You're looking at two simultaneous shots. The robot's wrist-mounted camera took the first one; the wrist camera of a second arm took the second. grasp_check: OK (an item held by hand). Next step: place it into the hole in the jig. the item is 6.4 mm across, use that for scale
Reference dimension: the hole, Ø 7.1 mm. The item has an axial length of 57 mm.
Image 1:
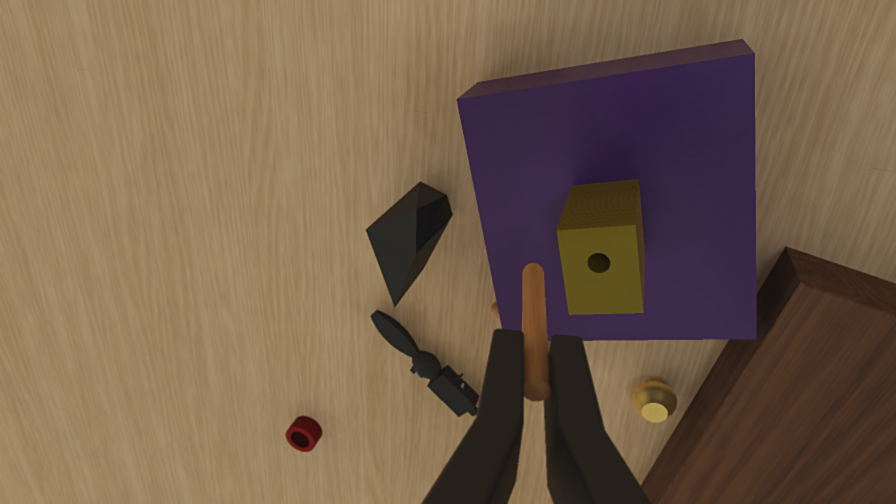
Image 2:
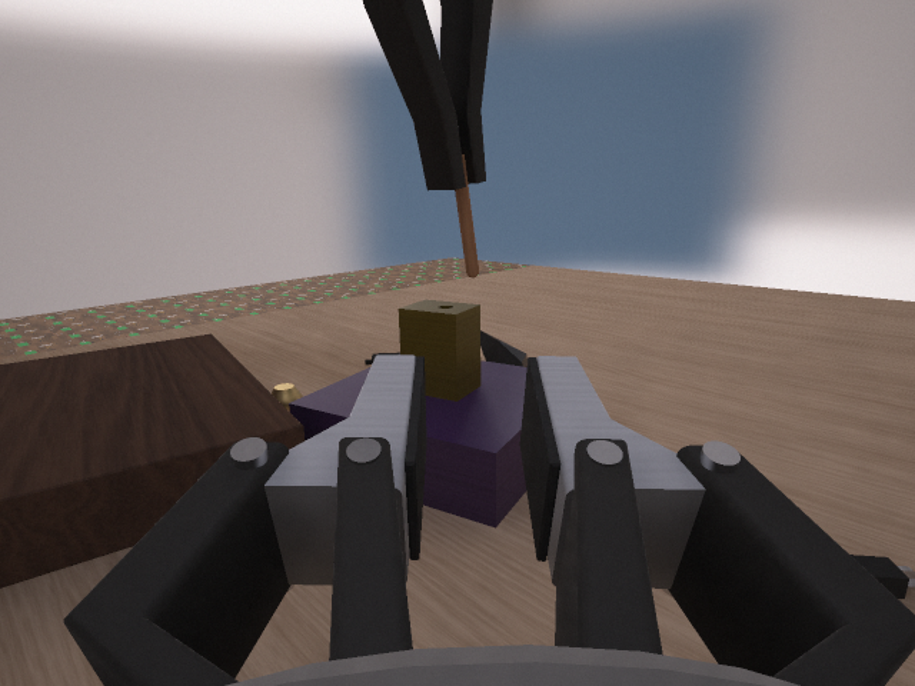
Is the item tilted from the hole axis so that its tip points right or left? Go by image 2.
Right
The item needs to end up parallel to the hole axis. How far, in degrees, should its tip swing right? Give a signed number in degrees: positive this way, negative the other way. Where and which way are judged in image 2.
-7.0
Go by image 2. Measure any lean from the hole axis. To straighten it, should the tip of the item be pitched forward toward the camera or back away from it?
The tip should be pitched forward toward the camera.
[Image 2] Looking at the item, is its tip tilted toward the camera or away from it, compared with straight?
away
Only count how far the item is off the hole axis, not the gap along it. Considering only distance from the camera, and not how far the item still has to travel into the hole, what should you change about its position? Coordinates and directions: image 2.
Move it closer to the camera
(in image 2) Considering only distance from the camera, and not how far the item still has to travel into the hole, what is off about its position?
It is too far from the camera
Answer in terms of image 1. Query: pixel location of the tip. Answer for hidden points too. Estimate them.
(533, 268)
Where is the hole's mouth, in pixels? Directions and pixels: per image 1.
(598, 263)
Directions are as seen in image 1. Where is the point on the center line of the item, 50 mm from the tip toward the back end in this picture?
(535, 371)
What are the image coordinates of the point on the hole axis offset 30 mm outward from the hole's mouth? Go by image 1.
(590, 313)
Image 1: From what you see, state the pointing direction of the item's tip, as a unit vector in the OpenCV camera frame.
[0.11, -0.46, 0.88]
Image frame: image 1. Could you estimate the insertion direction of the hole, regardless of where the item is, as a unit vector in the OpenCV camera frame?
[0.29, -0.44, 0.85]
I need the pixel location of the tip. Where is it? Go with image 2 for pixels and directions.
(473, 277)
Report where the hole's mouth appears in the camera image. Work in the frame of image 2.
(445, 307)
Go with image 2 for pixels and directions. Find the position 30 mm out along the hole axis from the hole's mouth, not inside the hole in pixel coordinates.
(444, 241)
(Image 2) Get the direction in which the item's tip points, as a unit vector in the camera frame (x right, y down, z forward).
[0.15, 0.91, 0.38]
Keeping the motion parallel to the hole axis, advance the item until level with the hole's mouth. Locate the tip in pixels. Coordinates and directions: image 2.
(473, 301)
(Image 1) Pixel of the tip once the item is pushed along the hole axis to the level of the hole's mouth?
(539, 252)
